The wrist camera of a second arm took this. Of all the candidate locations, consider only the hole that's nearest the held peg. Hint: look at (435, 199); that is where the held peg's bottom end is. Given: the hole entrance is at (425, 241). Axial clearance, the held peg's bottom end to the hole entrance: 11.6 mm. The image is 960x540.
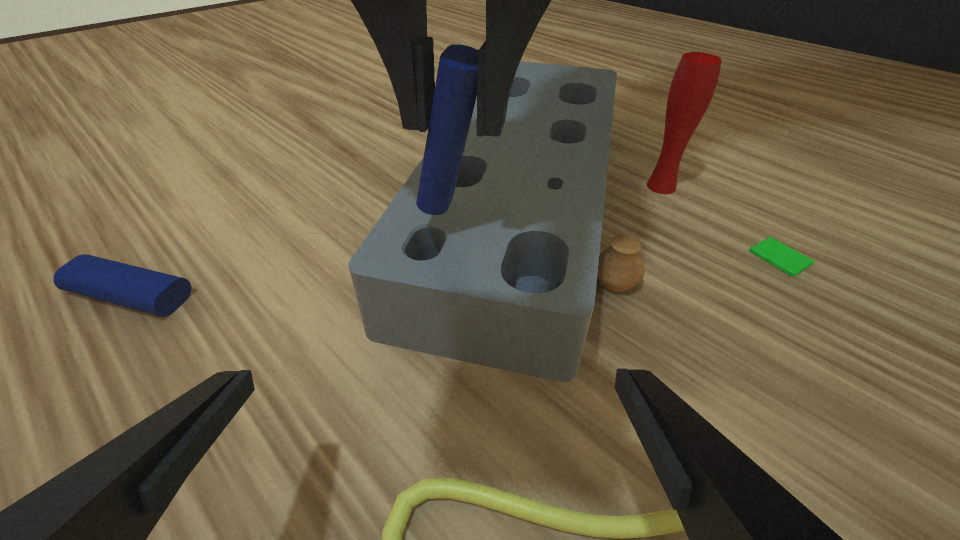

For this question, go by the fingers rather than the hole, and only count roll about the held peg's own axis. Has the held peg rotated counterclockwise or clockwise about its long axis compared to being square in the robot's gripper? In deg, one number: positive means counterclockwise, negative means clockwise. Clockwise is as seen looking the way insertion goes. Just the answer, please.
-4.1
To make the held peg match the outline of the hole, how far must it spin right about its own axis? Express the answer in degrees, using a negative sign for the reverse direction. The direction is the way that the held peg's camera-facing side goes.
-1.7
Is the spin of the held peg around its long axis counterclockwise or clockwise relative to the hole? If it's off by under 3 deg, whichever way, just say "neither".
neither
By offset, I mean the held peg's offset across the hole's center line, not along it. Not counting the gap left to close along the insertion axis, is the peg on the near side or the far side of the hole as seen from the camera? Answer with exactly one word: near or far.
far
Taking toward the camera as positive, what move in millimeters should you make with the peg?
8.2 mm
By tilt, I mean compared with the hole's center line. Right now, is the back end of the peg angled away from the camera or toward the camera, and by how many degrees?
Toward the camera, 5.1 degrees
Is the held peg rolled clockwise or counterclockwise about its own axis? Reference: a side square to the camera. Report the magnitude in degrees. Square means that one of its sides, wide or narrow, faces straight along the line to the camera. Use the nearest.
Clockwise, 10.1 deg
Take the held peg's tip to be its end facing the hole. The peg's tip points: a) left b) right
a
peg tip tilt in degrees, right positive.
-12.1
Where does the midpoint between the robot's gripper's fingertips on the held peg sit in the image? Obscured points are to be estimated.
(455, 127)
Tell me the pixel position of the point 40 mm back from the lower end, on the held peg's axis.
(456, 89)
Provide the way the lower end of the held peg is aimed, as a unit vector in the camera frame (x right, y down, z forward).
[-0.23, 0.68, 0.70]
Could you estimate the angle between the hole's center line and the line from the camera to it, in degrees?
51.6 deg
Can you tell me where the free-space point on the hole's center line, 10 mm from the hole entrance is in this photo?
(423, 217)
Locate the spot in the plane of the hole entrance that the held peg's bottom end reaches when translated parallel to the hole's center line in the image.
(436, 226)
